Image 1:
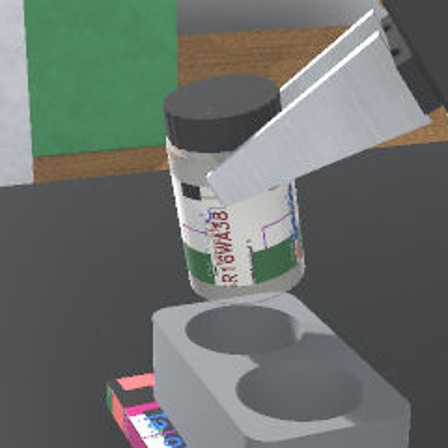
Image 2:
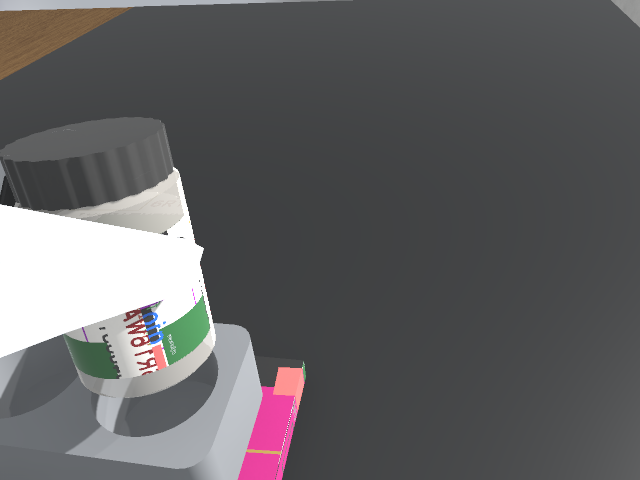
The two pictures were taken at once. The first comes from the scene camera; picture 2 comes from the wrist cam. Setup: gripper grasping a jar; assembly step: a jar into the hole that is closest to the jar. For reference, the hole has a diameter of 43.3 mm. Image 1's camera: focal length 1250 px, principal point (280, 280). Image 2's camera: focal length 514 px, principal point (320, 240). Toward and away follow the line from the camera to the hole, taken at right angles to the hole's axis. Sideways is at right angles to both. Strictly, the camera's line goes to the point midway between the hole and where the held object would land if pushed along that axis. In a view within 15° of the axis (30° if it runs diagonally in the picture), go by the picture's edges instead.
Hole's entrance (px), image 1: (244, 329)
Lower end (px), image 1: (248, 277)
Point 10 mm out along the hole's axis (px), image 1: (244, 304)
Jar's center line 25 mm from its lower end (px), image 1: (239, 217)
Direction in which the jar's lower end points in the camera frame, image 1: [0.12, 0.86, 0.49]
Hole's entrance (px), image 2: (155, 380)
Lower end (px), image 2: (150, 354)
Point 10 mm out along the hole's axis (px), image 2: (148, 361)
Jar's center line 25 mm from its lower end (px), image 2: (130, 288)
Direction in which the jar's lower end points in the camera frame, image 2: [0.09, 0.89, 0.45]
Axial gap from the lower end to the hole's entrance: 18 mm
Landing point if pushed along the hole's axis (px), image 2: (164, 389)
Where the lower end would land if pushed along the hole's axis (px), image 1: (247, 322)
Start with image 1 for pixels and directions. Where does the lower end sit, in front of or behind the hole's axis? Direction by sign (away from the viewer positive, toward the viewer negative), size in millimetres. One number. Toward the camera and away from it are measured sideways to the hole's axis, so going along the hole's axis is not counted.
6
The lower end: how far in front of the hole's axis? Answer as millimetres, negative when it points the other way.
-6
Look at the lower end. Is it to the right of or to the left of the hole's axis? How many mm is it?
Right, 1 mm
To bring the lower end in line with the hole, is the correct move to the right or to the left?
Left
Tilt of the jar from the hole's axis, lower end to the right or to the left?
Right
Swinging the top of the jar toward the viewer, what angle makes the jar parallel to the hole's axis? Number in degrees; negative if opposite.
-6.7
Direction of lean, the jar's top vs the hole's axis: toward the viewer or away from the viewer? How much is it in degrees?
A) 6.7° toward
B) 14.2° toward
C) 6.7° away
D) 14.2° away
A
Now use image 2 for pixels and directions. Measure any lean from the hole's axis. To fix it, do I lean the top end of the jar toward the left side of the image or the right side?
Left side
